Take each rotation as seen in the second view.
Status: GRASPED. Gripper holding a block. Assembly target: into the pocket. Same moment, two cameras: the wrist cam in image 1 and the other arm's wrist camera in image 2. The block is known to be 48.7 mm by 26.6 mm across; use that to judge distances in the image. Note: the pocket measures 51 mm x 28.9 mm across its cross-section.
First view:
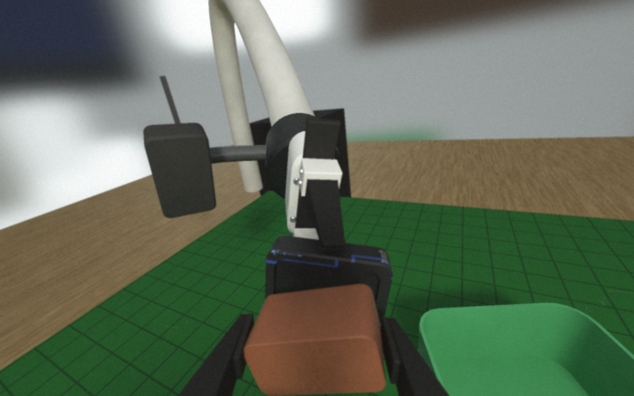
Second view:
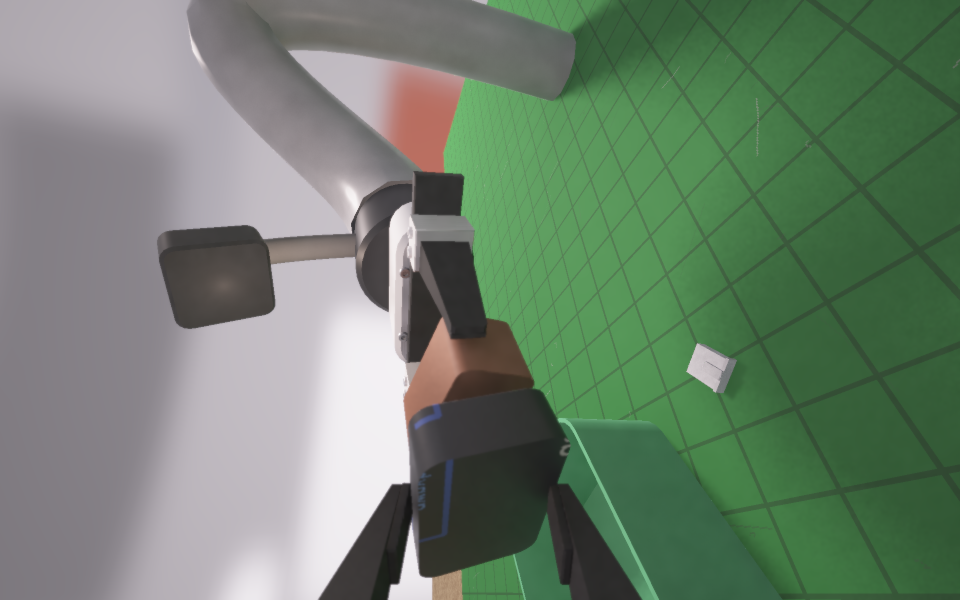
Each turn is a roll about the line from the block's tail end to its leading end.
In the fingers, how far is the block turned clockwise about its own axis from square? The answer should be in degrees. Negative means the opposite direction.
15.8

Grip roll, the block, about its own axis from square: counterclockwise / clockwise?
Clockwise
